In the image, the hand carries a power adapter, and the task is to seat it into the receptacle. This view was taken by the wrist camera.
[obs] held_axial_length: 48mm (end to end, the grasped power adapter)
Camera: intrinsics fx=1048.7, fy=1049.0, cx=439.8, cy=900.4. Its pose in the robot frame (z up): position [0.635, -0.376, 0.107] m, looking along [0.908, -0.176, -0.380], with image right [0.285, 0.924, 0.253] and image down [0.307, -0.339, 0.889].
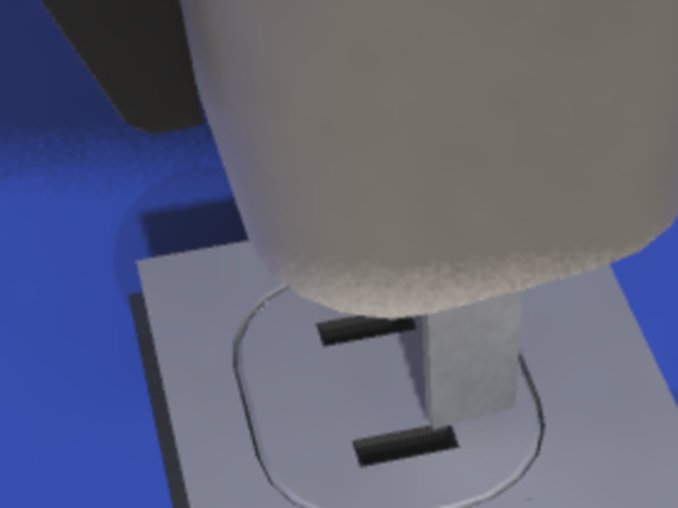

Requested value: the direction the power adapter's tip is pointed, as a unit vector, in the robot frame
[0.96, -0.25, -0.09]
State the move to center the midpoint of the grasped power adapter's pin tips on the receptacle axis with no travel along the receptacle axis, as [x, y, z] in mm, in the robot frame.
[-1.4, -4.5, 0.3]
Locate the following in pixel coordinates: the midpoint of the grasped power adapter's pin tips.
[444, 348]
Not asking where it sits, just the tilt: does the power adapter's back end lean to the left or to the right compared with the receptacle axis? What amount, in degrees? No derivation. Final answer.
left, 1°
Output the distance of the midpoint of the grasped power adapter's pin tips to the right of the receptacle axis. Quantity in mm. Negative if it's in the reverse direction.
4.5
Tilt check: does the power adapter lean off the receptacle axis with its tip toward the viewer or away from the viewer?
away
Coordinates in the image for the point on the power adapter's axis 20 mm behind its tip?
[438, 65]
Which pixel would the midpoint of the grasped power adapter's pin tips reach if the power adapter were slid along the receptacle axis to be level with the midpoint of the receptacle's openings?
[444, 369]
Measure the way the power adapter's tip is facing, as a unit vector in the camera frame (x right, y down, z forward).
[0.02, 0.30, 0.95]
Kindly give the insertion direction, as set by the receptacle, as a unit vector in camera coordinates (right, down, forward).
[0.00, 0.39, 0.92]
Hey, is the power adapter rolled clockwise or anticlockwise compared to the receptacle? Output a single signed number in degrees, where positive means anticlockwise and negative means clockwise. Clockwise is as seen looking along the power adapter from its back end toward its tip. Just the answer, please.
3
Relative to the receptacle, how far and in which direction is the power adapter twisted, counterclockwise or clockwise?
It's twisted 3° counterclockwise.
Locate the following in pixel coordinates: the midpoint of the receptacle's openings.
[385, 383]
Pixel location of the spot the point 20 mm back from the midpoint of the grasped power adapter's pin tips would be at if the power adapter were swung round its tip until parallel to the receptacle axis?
[444, 42]
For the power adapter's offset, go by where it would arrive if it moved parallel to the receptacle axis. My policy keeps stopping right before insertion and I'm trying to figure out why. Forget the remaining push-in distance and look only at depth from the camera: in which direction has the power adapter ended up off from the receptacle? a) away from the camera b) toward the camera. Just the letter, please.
a
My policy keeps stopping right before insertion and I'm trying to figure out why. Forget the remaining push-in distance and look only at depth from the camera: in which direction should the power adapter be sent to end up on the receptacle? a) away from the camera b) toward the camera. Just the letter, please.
b
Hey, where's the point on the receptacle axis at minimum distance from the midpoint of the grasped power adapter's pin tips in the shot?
[384, 363]
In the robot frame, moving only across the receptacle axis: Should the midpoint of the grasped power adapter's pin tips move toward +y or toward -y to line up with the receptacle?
-y
